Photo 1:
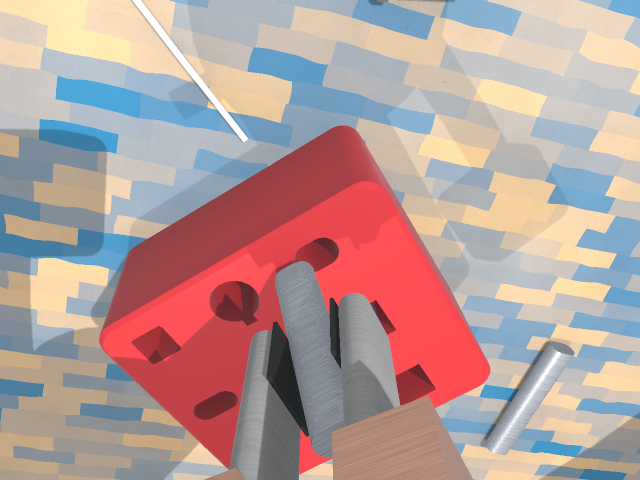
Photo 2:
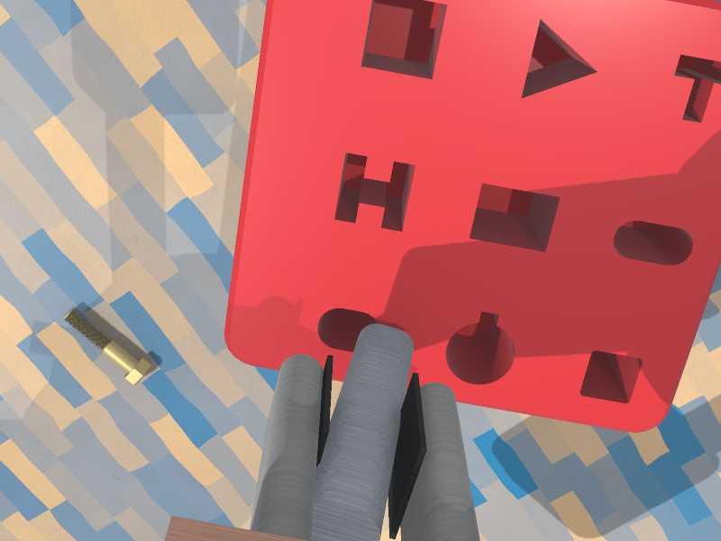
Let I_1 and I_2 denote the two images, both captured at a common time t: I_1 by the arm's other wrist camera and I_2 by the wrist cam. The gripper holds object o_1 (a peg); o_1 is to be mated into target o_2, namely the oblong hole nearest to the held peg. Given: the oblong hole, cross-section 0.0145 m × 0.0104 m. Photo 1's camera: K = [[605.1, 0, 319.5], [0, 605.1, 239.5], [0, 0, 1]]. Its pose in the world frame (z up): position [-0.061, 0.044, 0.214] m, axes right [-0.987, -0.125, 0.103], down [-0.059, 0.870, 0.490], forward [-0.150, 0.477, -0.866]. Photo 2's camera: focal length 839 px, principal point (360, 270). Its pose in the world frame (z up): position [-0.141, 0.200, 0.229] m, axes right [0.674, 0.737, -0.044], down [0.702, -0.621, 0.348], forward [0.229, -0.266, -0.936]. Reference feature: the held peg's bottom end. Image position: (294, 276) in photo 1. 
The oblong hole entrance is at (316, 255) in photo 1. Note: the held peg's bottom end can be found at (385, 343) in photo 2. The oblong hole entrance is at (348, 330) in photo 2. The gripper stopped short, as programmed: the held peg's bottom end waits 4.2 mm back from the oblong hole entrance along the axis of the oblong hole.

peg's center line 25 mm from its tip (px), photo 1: (307, 322)
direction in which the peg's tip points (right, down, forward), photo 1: [-0.18, -0.44, 0.88]
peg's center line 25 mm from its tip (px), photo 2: (372, 395)
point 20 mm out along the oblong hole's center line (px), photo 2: (343, 370)
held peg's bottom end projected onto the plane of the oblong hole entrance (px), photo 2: (386, 336)
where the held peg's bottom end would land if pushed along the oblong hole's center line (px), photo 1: (293, 269)
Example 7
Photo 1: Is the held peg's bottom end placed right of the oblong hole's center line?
no
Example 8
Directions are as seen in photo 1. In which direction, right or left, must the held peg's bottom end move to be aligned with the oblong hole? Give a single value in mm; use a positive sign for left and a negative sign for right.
-7.9
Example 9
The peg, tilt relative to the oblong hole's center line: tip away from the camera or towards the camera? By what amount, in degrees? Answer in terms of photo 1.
2° away
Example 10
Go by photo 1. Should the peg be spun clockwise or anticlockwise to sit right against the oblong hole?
anticlockwise
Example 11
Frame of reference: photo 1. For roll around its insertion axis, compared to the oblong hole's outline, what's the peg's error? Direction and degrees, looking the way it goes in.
Clockwise 4°
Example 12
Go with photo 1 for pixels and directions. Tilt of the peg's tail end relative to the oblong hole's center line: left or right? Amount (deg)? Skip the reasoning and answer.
5° right
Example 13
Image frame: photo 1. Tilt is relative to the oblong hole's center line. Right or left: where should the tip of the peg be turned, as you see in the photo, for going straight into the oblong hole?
right
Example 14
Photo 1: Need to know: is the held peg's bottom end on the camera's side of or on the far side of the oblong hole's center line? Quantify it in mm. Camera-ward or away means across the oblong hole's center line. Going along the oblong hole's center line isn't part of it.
3.8 mm to the far side
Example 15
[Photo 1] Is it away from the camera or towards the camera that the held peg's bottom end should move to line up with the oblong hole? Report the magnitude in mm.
3.8 mm towards
